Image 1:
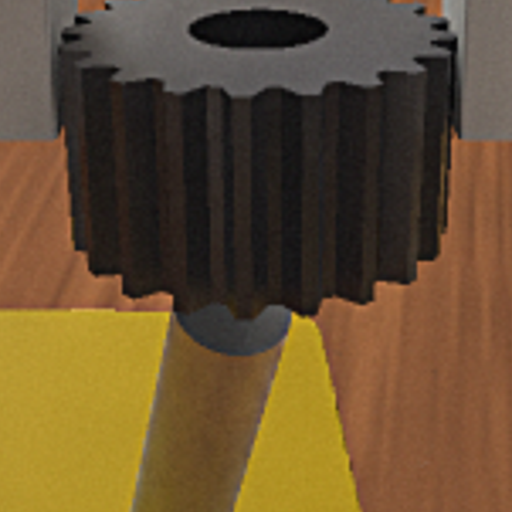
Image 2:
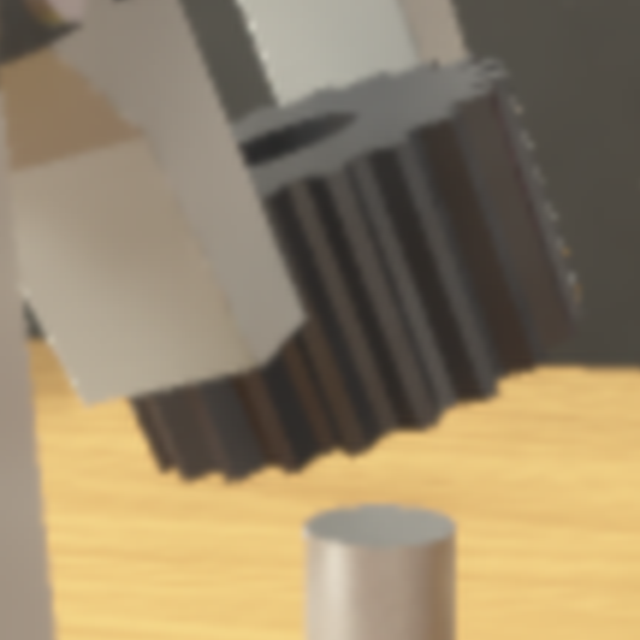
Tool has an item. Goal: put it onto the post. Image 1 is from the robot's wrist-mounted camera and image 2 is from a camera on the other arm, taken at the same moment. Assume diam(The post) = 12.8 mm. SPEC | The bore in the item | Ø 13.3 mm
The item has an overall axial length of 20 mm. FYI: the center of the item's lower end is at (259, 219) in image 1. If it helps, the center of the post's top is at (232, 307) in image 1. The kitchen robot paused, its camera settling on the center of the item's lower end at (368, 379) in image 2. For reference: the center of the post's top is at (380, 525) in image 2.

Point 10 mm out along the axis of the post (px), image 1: (249, 241)
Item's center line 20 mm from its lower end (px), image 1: (257, 29)
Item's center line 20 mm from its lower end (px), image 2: (277, 144)
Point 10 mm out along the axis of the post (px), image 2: (379, 407)
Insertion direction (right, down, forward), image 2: [-0.04, 0.93, 0.35]
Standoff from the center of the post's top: 12.1 mm
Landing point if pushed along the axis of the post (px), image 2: (369, 521)
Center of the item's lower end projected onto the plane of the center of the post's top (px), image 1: (238, 299)

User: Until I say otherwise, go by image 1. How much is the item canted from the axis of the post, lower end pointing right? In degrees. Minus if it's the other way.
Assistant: 13

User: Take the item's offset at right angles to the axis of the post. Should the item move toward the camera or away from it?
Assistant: toward

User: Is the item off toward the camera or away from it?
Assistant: away

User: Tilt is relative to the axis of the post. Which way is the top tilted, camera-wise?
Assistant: Away from the camera.
